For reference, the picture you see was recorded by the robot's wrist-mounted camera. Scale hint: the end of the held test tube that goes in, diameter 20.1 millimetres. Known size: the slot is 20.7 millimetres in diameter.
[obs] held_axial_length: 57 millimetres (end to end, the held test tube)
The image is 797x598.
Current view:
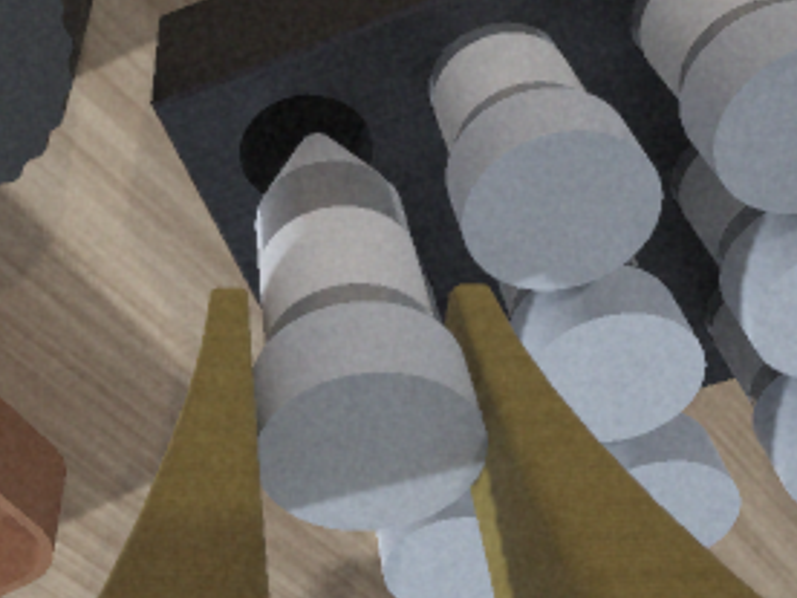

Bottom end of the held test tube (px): (316, 147)
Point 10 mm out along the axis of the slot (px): (311, 190)
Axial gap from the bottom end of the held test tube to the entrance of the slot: 2.1 mm
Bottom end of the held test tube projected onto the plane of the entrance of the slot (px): (315, 139)
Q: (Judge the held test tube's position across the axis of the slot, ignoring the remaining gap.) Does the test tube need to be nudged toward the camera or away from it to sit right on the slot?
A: Away from it
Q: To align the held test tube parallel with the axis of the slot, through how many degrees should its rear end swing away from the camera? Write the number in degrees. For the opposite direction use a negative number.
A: -0.8
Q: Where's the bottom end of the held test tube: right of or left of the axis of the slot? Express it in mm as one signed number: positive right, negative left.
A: 1.7
